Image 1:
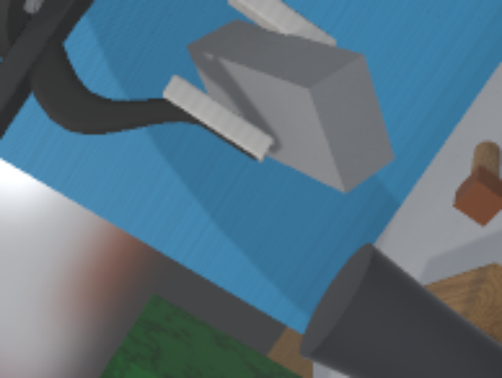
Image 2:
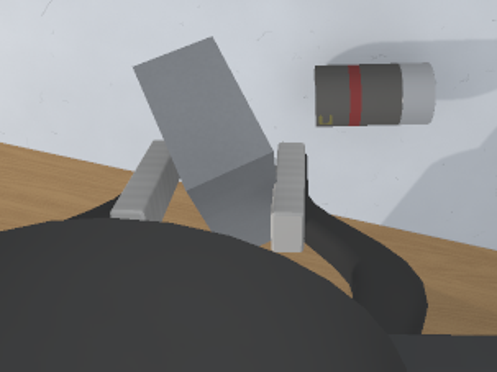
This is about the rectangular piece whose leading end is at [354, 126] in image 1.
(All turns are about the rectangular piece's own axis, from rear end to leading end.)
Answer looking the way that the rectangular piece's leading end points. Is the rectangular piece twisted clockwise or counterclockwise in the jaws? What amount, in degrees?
counterclockwise, 28°
